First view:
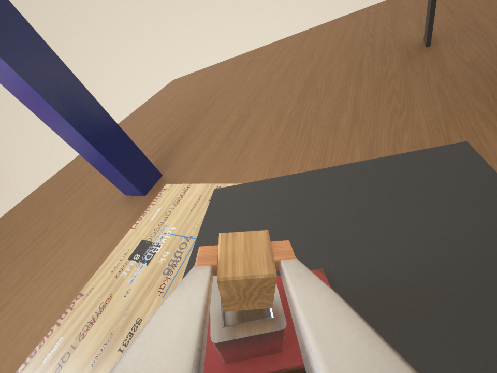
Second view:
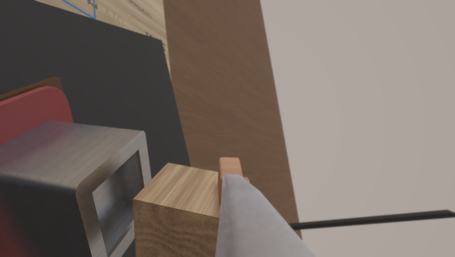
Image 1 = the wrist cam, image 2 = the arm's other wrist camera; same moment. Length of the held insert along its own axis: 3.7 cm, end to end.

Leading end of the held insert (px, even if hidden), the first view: (246, 286)
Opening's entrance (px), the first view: (244, 296)
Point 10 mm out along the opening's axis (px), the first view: (243, 289)
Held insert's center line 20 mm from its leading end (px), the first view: (245, 269)
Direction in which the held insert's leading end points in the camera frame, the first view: [0.01, 0.77, 0.63]
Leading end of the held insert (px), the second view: (151, 208)
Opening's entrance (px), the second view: (124, 200)
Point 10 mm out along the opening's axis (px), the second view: (146, 204)
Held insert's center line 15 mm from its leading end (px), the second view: (186, 216)
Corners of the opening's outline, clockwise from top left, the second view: (94, 193), (137, 152), (146, 206), (109, 255)
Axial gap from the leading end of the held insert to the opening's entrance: 11 mm
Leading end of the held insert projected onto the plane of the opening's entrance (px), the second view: (126, 204)
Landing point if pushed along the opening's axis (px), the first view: (247, 294)

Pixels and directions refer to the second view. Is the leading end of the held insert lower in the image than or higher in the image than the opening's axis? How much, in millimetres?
Lower, 1 mm

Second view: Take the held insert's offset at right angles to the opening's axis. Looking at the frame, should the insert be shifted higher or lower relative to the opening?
Higher

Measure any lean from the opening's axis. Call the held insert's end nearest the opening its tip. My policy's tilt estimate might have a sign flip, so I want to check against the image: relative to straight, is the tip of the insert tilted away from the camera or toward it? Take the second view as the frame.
The tip is tilted toward the camera.

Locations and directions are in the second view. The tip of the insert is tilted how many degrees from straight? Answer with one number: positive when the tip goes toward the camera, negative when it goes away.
+2°

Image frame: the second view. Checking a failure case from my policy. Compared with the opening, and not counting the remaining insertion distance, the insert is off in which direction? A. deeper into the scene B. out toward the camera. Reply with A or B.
A

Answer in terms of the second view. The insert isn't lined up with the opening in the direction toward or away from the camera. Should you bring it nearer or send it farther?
Nearer

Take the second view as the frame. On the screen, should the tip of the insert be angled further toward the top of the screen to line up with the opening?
No

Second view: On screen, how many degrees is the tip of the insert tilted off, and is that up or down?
2°, up
